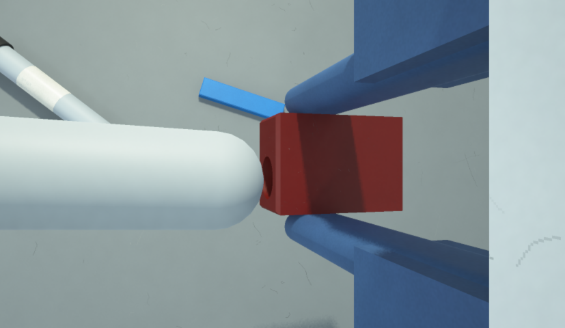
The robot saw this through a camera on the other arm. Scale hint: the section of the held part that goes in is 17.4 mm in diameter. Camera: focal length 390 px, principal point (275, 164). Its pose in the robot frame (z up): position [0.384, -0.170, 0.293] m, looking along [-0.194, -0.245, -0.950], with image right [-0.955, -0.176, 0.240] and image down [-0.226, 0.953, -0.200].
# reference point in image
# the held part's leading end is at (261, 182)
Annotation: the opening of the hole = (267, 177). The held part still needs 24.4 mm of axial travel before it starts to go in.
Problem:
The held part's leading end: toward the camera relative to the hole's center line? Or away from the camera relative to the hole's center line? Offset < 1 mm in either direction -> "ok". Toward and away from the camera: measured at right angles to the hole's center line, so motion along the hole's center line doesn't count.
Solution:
toward
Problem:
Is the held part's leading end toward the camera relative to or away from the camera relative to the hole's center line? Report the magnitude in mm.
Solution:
88.6 mm toward
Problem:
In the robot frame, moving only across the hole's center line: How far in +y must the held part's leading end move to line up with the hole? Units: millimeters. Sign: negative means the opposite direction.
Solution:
-14.3
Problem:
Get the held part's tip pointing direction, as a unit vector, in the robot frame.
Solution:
[-0.98, -0.19, -0.04]
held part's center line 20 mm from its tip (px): (146, 177)
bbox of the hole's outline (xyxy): [261, 156, 272, 199]
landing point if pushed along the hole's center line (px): (379, 180)
